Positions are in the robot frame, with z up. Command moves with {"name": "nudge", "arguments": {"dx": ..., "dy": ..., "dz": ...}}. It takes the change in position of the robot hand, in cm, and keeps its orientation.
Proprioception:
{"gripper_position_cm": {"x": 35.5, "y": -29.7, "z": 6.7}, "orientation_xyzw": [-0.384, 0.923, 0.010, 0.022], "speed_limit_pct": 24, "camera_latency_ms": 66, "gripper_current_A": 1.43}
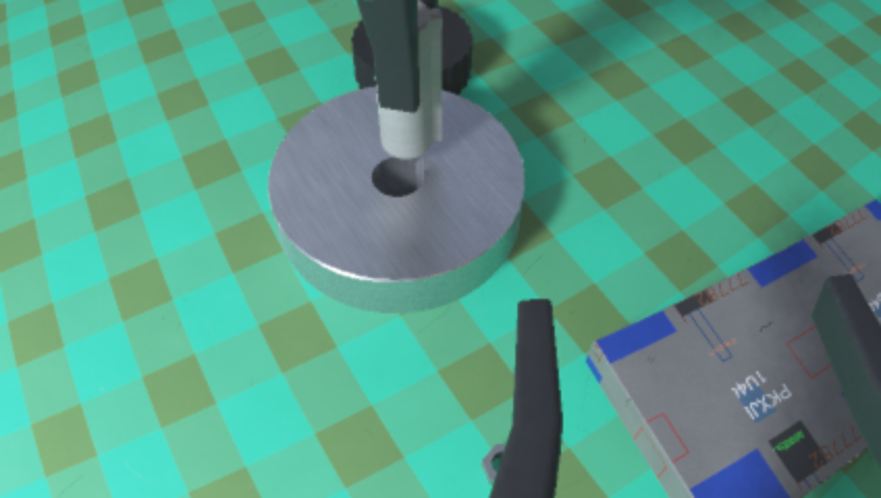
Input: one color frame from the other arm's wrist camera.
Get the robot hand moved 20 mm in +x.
{"name": "nudge", "arguments": {"dx": 2.0, "dy": 0.0, "dz": 0.0}}
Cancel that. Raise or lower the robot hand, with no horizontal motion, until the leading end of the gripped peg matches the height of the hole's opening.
{"name": "nudge", "arguments": {"dx": 0.0, "dy": 0.0, "dz": -0.9}}
